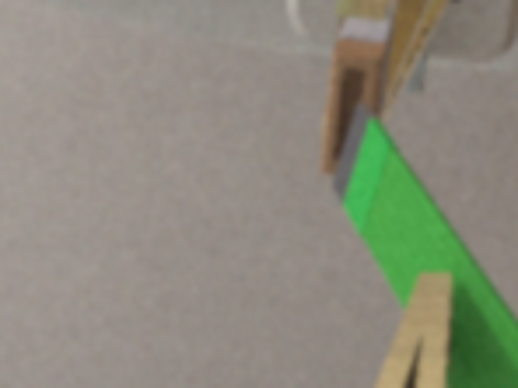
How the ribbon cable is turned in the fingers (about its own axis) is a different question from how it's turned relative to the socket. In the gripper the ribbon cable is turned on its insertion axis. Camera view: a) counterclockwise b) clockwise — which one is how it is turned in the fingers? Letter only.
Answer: b
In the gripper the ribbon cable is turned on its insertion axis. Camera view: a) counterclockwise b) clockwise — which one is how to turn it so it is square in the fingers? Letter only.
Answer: a
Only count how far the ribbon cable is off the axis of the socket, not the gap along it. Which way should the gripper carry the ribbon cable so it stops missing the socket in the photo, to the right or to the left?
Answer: It should carry it to the left.
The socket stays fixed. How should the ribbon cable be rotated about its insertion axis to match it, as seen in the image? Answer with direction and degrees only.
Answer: counterclockwise 12 degrees
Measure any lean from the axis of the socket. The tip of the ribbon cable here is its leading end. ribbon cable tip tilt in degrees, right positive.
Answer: -25
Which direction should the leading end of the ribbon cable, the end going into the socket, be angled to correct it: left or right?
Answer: right
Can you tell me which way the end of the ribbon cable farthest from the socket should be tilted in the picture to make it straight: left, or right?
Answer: Left
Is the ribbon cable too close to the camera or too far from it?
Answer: Too far
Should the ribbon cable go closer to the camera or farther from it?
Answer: Closer
